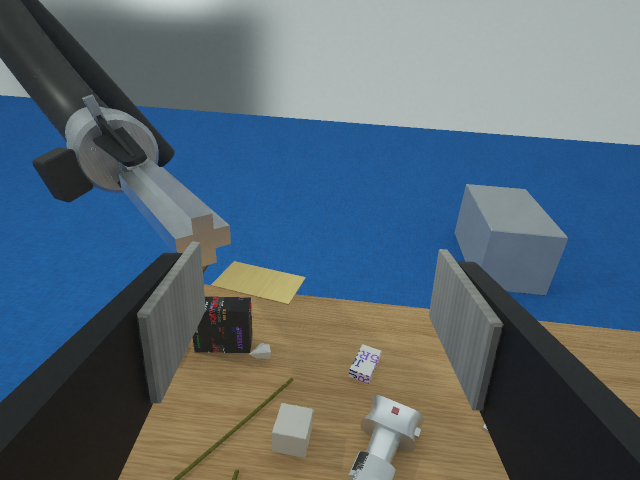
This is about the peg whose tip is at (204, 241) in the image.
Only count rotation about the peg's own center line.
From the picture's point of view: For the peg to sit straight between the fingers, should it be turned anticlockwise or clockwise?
Anticlockwise
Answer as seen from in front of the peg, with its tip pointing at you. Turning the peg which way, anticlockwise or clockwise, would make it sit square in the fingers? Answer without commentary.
Anticlockwise
